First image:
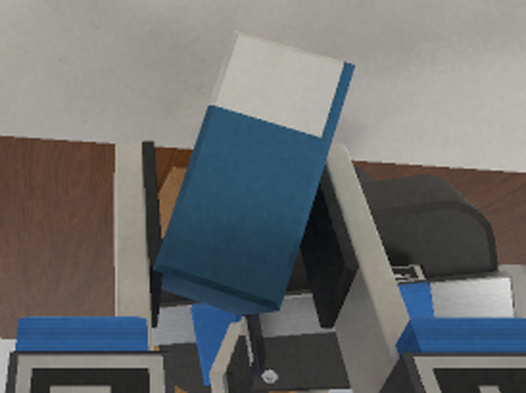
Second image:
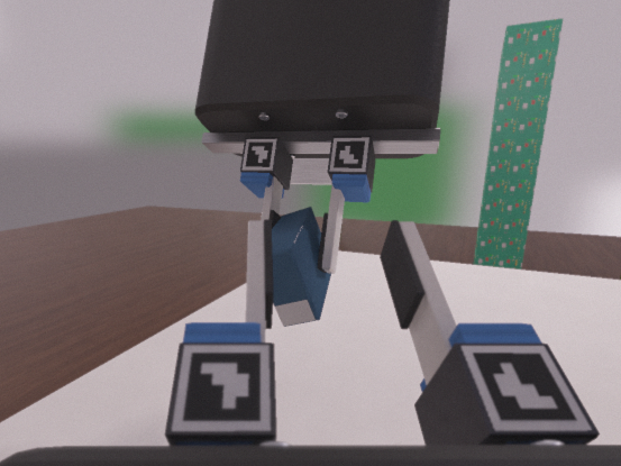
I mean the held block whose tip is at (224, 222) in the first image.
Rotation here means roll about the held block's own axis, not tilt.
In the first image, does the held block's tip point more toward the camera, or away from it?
Away

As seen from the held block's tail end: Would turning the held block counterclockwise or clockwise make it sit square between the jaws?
Counterclockwise

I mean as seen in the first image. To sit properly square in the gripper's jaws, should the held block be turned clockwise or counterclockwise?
Counterclockwise

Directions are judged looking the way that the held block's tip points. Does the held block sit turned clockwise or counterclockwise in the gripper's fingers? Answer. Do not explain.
Clockwise

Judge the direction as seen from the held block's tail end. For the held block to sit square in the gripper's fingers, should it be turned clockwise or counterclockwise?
Counterclockwise
